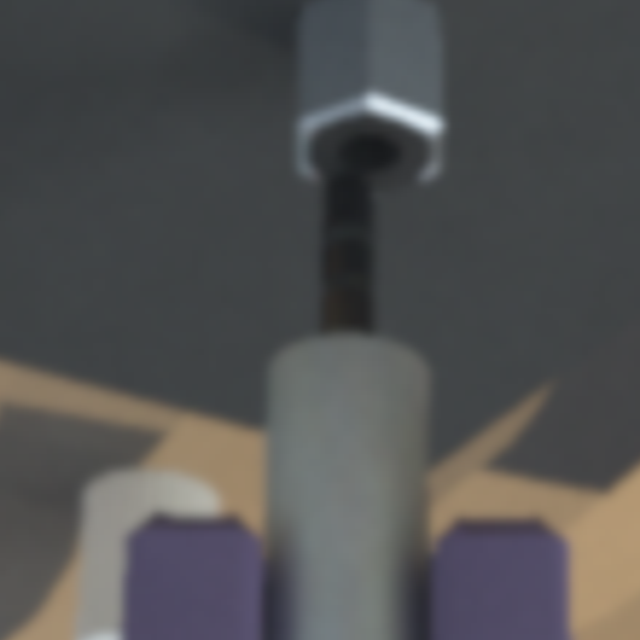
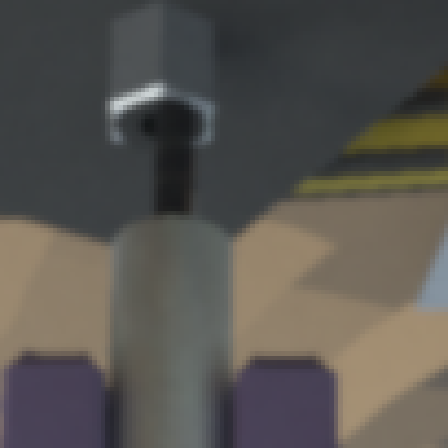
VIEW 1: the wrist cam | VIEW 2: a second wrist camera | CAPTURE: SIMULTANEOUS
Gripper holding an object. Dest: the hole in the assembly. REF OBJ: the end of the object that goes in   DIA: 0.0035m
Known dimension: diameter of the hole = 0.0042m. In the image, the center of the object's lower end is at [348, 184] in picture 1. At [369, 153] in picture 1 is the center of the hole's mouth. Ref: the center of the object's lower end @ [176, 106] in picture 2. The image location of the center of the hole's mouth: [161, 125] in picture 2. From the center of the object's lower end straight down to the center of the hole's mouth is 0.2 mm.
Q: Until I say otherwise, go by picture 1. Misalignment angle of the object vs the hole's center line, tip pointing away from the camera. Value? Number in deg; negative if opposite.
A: -1

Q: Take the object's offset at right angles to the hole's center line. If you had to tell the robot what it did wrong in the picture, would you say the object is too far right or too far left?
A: I'd say it's too far left.

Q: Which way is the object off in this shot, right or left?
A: It's off to the left.

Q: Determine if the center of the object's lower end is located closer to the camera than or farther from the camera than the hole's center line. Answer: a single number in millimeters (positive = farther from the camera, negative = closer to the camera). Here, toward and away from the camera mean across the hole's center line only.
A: 3

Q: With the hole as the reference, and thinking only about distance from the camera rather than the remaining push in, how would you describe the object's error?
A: Further from the camera than the target
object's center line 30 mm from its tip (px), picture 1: [346, 614]
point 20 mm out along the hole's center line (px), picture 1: [366, 435]
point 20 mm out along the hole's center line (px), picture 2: [157, 329]
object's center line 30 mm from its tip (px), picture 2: [169, 426]
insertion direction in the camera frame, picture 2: [0.01, -0.94, 0.34]
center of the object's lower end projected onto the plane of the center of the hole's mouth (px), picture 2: [176, 104]
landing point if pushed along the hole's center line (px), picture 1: [348, 182]
